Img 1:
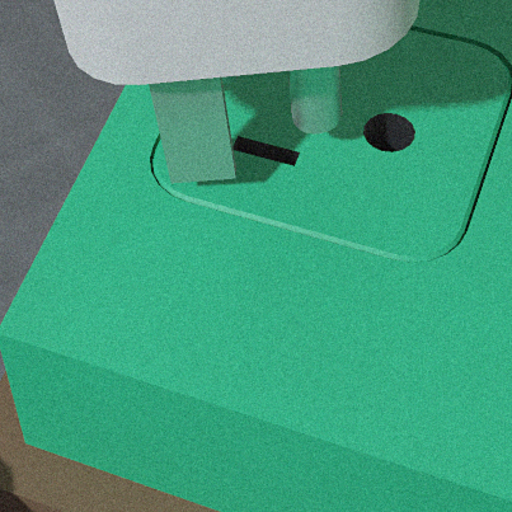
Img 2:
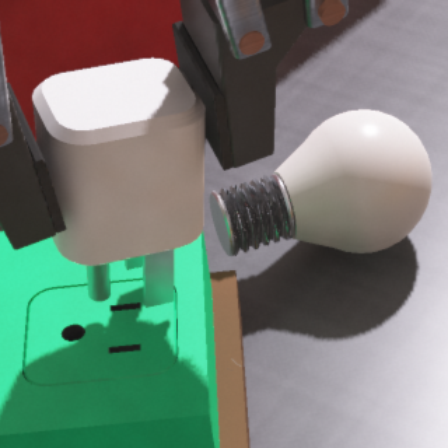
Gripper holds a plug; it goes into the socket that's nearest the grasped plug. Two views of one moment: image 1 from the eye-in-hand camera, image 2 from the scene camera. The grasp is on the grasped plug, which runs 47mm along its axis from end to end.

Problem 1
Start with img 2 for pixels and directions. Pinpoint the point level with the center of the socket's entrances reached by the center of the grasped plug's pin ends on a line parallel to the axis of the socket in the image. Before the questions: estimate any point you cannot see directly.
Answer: (129, 304)
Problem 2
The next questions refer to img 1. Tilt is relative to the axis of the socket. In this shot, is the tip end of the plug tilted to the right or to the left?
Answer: It's tilted to the right.
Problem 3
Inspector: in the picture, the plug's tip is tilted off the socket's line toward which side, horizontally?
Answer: Right
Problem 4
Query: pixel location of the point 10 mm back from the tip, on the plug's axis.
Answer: (247, 50)
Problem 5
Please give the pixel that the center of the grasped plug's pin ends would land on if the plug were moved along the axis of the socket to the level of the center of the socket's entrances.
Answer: (255, 152)
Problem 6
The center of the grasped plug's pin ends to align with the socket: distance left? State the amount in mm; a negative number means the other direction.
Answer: -7.5
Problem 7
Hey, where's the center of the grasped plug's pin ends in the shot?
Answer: (257, 124)
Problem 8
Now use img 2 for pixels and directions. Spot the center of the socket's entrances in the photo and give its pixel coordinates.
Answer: (100, 330)
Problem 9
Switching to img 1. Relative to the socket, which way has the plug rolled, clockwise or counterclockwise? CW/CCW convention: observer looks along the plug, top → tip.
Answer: Counterclockwise
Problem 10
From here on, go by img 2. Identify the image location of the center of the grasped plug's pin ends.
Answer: (126, 289)
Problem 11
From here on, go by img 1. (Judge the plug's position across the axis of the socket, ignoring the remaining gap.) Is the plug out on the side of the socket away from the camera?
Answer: No
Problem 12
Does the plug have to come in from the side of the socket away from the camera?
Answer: No
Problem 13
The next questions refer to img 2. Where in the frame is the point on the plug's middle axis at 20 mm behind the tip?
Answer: (123, 213)
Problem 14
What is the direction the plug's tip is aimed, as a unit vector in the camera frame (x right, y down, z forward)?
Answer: [-0.05, 0.64, 0.77]
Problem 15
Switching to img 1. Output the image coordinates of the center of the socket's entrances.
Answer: (333, 118)
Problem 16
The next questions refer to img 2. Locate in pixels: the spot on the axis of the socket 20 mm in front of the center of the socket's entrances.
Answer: (83, 257)
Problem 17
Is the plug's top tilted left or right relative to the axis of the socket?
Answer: Right
